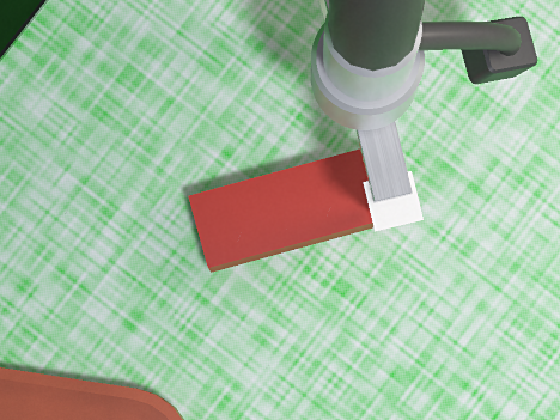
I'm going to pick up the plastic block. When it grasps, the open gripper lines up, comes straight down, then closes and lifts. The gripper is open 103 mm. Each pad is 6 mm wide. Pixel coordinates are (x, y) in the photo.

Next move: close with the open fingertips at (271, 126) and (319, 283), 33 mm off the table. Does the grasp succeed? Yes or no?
No
